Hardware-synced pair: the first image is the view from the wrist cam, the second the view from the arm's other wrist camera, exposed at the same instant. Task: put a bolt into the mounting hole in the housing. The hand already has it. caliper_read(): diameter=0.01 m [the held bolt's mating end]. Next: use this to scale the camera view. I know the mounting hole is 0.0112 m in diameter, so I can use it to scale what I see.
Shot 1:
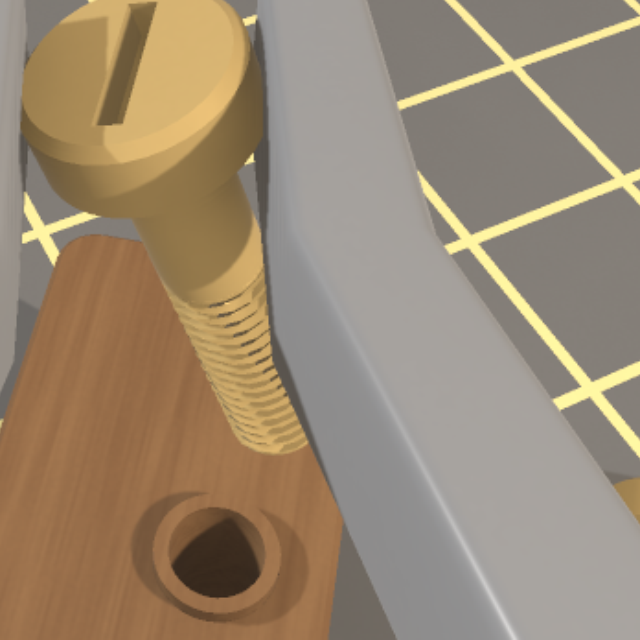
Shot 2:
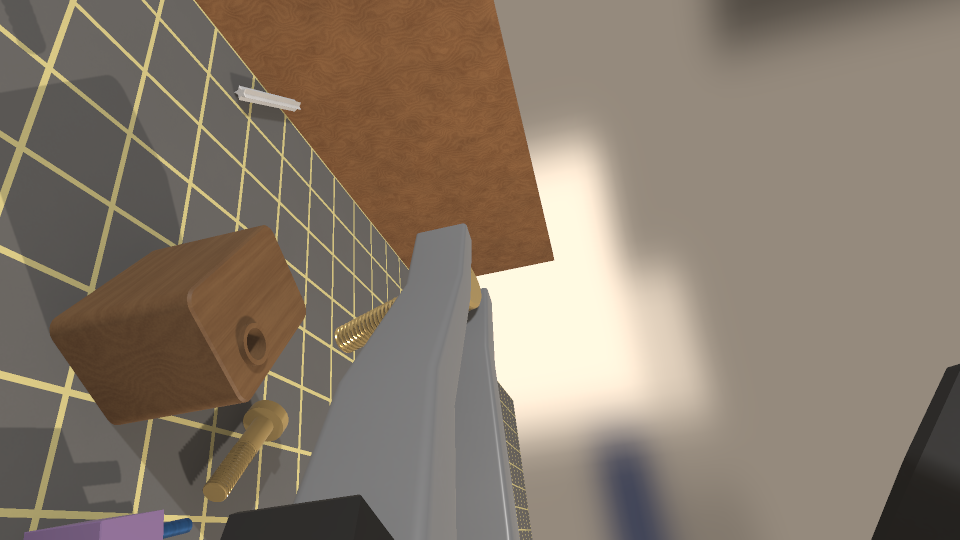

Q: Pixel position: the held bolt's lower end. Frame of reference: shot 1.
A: (279, 413)
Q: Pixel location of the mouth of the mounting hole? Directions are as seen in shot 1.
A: (216, 551)
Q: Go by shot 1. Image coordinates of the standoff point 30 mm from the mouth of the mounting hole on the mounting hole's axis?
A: (230, 404)
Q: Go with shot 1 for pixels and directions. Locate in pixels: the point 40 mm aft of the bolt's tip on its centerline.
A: (163, 147)
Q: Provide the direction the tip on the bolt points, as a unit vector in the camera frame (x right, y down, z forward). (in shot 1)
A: [0.31, 0.69, 0.66]
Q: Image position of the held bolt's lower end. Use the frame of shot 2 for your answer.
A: (343, 340)
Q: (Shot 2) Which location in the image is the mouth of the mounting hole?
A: (256, 343)
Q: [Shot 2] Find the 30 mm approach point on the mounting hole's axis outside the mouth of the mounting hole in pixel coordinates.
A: (337, 327)
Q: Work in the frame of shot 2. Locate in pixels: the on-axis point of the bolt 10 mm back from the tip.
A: (366, 328)
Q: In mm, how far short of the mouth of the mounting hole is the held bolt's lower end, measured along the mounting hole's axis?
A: 31 mm
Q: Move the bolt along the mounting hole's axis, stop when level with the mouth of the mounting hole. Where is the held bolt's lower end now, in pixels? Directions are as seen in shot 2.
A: (262, 355)
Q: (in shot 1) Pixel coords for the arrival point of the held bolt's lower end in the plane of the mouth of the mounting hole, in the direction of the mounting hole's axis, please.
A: (259, 562)
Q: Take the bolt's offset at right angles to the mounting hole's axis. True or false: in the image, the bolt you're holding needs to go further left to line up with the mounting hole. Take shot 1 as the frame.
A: True
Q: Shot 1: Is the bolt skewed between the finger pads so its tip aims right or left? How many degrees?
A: Right, 17.9°
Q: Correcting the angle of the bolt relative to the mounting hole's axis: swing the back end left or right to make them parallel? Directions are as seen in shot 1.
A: Right
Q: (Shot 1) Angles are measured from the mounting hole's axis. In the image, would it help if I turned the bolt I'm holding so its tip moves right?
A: No
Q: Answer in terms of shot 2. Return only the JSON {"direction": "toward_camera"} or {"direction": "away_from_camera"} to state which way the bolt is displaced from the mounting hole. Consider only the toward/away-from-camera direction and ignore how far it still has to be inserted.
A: {"direction": "away_from_camera"}
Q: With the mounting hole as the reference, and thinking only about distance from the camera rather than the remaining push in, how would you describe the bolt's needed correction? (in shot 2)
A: Closer to the camera
